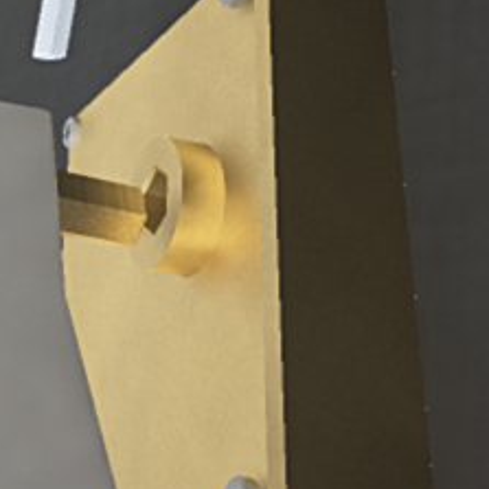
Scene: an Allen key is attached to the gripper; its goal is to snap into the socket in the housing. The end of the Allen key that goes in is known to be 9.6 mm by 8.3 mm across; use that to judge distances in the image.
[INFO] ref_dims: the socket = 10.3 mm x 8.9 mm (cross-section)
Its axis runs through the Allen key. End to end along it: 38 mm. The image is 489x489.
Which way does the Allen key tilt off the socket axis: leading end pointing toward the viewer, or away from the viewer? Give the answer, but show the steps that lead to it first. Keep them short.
Leading end at (132, 218)
10 mm back along its center line: (71, 205)
If it were straight, that would be at (68, 207)
The difference has a component of 2.2 px toward the viewer
At about 2.18 px/mm, that's 2.2 / 2.18 = 1.0 mm
Its tail end leans asin(1.0 / 10) = 6° that way, so its leading end points away from the viewer
=> away
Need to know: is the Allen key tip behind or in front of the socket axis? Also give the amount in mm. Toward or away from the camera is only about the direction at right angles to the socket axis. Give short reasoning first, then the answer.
Leading end at (132, 218), socket at (152, 201)
Gap along the axis ≈ 3.8 mm
Pushed straight in, it lands at (157, 222)
Its miss has a component of 7.7 px toward the viewer
Scale that way ≈ 2.7 px/mm
Offset = 7.7 / 2.7 = 2.9 mm
=> 2.9 mm in front
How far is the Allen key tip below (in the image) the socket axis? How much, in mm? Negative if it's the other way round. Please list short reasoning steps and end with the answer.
Leading end at (132, 218), socket at (152, 201)
Gap along the axis ≈ 3.8 mm
Pushed straight in, it lands at (157, 222)
Its miss has a component of 19.7 px toward the bottom of the picture
Scale that way ≈ 6.82 px/mm
Offset = 19.7 / 6.82 = 2.9 mm
=> 2.9
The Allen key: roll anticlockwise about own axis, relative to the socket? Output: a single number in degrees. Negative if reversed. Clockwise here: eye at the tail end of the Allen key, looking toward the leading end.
21
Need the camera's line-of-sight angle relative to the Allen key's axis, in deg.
62
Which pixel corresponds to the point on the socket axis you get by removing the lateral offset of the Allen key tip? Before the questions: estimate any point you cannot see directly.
(128, 197)
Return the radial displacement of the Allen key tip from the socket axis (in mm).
4.1
